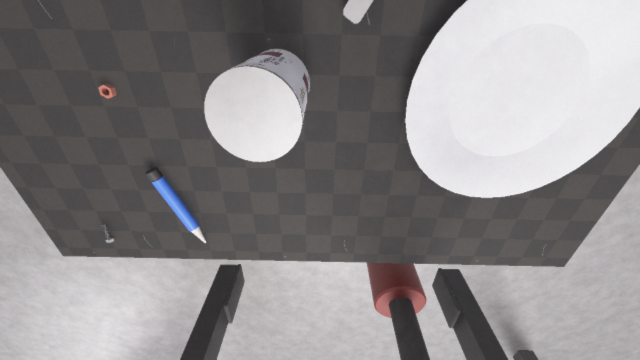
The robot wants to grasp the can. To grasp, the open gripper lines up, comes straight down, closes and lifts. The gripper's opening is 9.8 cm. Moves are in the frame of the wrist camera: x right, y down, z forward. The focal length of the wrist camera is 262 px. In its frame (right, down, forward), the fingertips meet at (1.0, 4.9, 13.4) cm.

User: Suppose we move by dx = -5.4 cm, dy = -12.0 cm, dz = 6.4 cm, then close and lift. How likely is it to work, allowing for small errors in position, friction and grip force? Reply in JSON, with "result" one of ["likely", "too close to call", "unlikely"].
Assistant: {"result": "likely"}

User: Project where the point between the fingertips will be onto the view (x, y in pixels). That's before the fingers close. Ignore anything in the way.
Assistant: (260, 85)
